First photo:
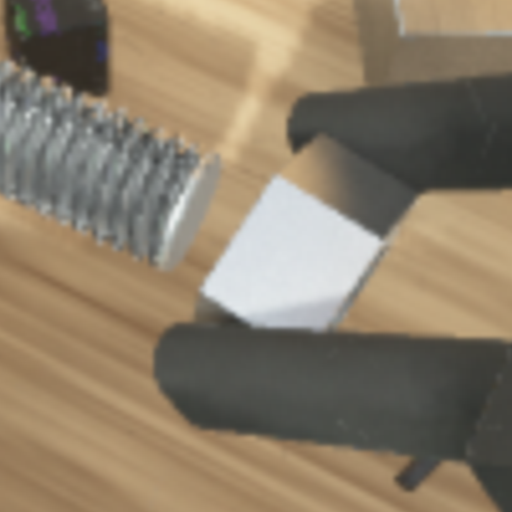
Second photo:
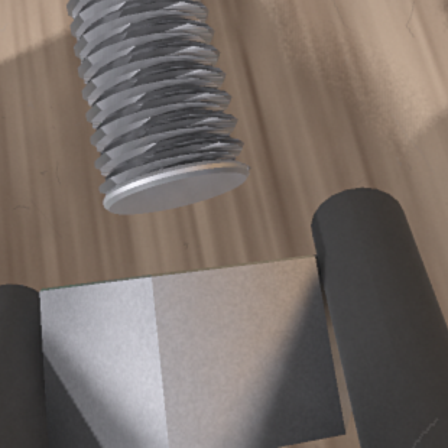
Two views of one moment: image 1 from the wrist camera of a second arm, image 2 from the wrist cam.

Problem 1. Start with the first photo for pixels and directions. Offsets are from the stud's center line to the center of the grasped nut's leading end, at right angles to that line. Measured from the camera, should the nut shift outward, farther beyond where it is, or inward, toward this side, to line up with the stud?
Outward
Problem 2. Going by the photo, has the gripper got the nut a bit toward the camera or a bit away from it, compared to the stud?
A bit toward the camera, 1.0 mm.
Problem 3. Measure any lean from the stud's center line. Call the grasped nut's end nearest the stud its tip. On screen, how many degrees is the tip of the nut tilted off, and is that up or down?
8°, up
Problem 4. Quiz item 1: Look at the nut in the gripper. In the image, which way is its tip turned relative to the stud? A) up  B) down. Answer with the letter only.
A
